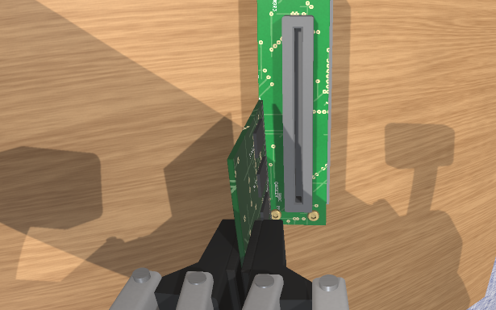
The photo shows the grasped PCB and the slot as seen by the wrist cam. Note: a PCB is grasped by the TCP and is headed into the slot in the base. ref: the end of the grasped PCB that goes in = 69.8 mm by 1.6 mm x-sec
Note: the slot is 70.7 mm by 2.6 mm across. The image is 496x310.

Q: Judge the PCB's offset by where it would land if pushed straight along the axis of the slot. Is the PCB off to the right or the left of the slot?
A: It's off to the left.
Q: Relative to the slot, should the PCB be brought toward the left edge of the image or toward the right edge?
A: It should be brought toward the right edge.
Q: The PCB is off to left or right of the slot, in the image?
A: Left
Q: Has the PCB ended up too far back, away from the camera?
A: Yes
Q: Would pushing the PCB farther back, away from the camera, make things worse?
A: Yes
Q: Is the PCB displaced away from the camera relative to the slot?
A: Yes
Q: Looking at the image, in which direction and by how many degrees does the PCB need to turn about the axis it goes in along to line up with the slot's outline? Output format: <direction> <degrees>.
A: clockwise 2.1
